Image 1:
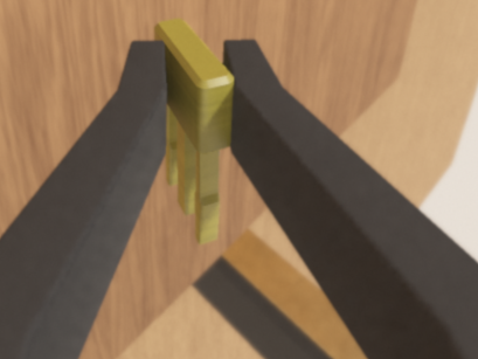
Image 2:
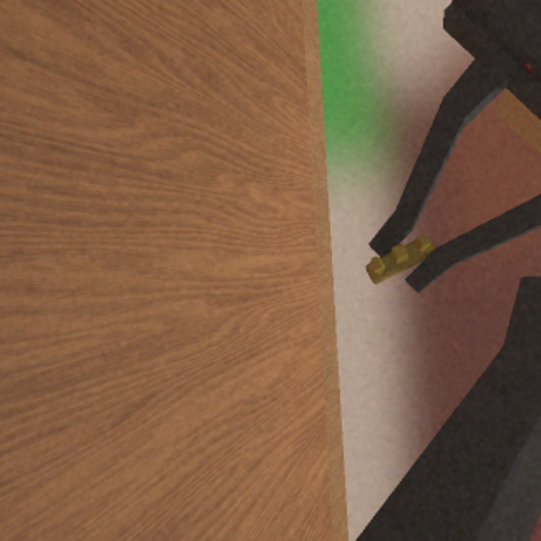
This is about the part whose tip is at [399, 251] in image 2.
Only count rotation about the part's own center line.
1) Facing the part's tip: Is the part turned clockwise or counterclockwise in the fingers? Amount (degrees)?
19° clockwise
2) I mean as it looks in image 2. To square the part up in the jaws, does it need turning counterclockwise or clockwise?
counterclockwise
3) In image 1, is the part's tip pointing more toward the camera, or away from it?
away
